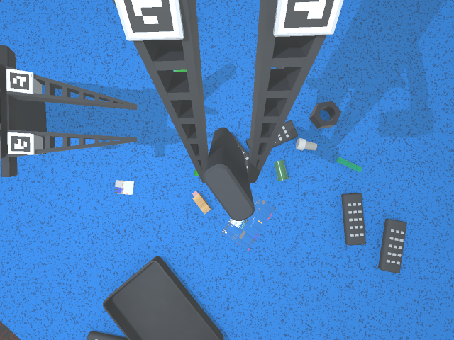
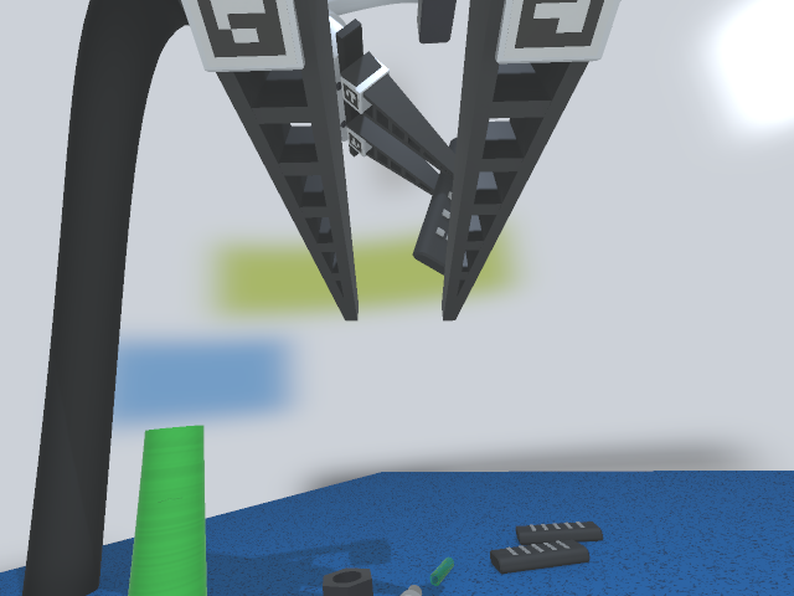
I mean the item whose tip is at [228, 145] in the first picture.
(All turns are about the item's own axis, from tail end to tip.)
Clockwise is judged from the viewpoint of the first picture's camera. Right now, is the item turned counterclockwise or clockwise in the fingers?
Counterclockwise
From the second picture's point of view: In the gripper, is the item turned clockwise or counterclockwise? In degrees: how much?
Clockwise, 32°
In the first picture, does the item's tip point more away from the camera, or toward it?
Away
